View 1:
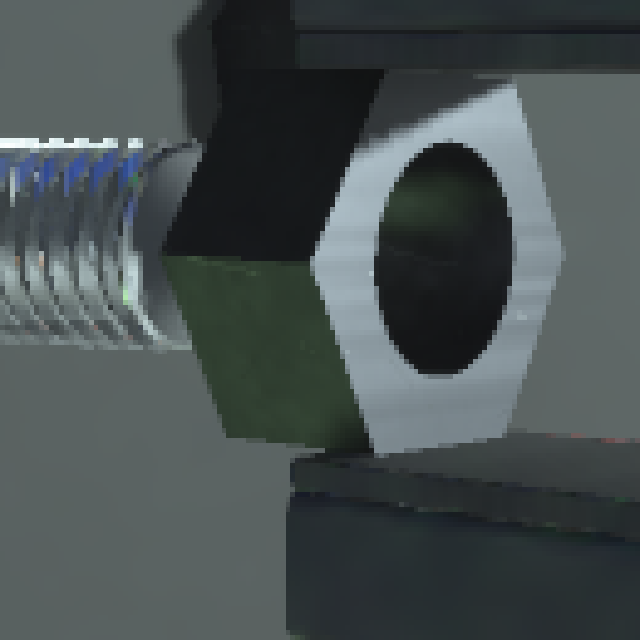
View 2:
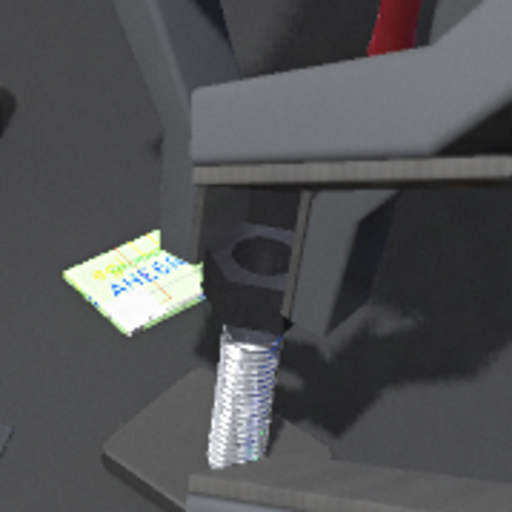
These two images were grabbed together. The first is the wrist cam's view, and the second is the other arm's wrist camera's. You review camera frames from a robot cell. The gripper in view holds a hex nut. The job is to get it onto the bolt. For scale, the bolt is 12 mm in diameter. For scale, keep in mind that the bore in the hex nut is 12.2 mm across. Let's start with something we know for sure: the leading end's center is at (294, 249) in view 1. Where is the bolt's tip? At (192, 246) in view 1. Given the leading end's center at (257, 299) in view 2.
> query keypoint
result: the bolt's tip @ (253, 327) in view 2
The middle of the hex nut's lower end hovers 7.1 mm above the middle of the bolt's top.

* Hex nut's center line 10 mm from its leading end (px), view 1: (443, 258)
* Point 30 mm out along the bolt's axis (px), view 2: (271, 202)
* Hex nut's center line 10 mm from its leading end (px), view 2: (264, 256)
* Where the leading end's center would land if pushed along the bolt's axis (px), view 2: (253, 327)
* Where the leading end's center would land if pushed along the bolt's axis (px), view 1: (192, 246)
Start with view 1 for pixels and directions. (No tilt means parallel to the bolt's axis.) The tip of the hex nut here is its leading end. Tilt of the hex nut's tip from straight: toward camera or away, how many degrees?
Away, 4°
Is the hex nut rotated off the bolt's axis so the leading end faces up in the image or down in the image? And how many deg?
Up, 1°
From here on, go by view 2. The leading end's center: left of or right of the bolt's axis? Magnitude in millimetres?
0.0 mm
